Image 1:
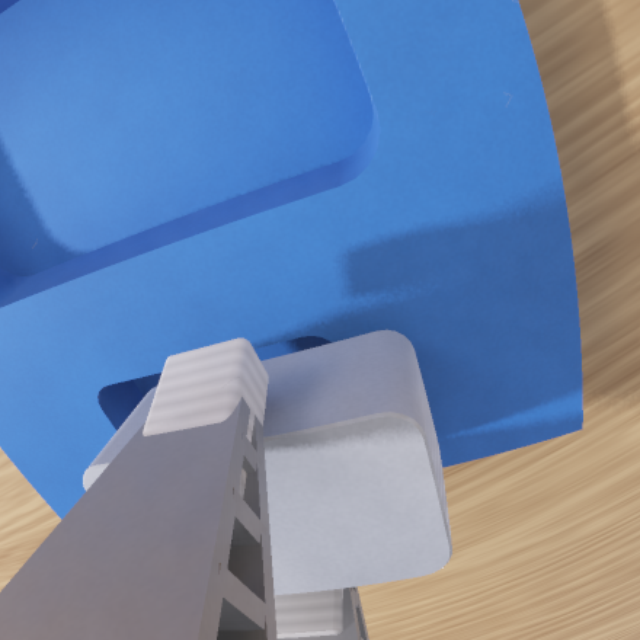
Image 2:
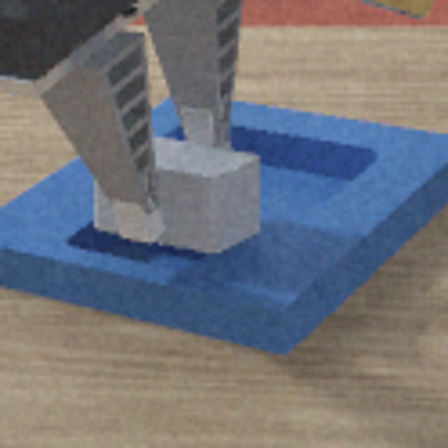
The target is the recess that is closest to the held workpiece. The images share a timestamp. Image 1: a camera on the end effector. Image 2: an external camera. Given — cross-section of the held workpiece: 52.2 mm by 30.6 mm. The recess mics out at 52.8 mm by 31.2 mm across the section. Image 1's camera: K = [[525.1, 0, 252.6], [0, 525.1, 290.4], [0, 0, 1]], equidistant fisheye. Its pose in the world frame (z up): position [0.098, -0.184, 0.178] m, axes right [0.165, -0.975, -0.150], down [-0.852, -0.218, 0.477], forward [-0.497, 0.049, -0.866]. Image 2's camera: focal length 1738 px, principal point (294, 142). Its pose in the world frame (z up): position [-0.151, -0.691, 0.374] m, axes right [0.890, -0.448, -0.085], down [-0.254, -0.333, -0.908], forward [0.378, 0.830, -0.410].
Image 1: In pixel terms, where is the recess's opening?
(229, 423)
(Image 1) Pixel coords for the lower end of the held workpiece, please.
(288, 431)
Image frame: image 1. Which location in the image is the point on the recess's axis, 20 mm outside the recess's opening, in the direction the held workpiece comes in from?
(209, 499)
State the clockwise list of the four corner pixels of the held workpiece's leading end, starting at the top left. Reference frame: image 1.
(140, 391), (405, 324), (441, 465), (199, 507)
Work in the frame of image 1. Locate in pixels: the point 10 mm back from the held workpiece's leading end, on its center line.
(279, 463)
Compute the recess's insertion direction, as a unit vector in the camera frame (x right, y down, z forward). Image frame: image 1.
[0.15, -0.48, 0.87]
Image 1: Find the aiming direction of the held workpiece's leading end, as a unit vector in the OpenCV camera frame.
[0.21, -0.31, 0.92]
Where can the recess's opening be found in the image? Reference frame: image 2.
(147, 237)
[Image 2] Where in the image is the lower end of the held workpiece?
(176, 229)
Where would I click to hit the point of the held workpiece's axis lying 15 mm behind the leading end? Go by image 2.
(176, 187)
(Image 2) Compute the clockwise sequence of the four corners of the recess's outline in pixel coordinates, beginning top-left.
(59, 244), (113, 206), (235, 231), (184, 271)
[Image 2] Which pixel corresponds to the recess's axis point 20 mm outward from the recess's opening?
(140, 185)
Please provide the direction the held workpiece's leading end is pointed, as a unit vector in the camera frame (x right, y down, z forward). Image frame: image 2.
[-0.01, 0.96, 0.26]
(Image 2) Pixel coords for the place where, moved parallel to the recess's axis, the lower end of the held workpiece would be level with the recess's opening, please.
(178, 244)
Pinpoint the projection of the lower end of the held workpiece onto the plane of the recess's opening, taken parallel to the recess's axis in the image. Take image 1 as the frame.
(291, 411)
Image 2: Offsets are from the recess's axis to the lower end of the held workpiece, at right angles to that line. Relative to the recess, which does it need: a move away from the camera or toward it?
away
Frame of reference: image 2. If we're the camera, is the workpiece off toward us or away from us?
toward us
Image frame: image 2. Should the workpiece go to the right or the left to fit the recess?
It should go to the left.
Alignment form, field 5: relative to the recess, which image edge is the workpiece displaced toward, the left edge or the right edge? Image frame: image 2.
Right edge
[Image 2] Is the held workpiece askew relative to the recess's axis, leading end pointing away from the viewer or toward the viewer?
toward
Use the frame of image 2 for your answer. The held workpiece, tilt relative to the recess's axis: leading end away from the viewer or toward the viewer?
toward
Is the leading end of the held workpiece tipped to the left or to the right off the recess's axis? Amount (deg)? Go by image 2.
7° left
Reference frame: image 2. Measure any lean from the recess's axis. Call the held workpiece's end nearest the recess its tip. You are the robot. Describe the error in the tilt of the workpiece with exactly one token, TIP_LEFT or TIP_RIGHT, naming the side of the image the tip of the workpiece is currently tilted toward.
TIP_LEFT
